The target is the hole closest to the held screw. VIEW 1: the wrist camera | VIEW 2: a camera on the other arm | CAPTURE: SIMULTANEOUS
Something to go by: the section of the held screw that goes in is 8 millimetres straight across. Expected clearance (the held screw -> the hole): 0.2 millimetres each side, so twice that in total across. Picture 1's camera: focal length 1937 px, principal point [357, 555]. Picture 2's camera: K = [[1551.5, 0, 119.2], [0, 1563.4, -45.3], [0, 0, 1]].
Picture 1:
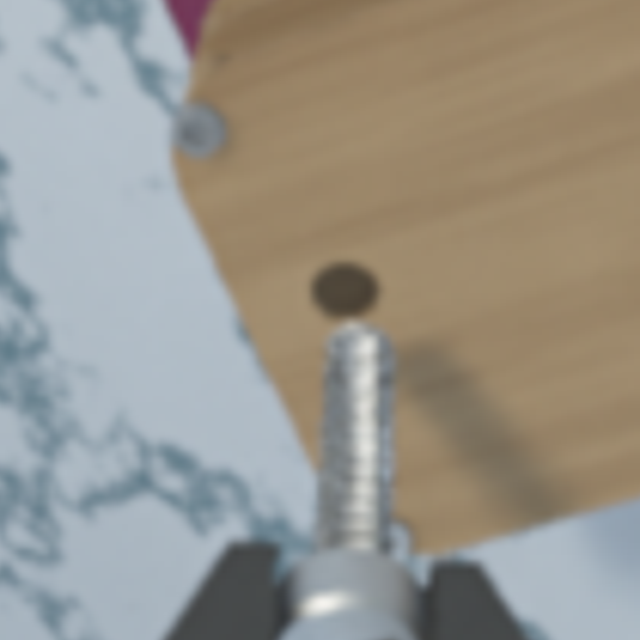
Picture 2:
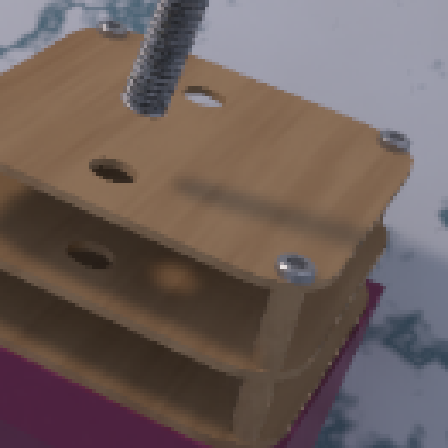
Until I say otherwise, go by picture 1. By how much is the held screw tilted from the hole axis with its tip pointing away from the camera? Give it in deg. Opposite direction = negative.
-6.0
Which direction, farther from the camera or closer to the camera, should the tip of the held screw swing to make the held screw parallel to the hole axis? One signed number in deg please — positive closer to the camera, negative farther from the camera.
-6.0
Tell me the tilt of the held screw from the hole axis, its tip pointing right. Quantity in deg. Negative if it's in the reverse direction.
-1.8
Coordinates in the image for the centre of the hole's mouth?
[345, 293]
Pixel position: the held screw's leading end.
[359, 350]
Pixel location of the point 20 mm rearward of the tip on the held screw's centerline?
[355, 462]
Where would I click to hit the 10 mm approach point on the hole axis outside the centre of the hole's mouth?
[341, 335]
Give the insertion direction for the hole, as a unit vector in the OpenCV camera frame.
[0.04, -0.60, 0.80]
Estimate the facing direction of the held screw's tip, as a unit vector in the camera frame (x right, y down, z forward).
[0.02, -0.68, 0.74]
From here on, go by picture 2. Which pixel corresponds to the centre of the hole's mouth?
[113, 170]
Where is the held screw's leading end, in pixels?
[143, 106]
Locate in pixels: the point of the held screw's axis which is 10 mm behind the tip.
[163, 53]
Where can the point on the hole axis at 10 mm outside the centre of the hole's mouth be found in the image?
[127, 115]
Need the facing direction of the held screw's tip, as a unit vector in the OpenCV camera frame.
[-0.32, 0.88, 0.36]
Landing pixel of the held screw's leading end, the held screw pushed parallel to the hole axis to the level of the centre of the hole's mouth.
[126, 170]
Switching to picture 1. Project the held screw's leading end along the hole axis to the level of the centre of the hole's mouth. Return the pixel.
[363, 299]
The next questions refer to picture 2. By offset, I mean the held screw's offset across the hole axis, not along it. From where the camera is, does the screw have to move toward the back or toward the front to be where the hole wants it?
front
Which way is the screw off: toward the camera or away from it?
Away from the camera, 1 mm.
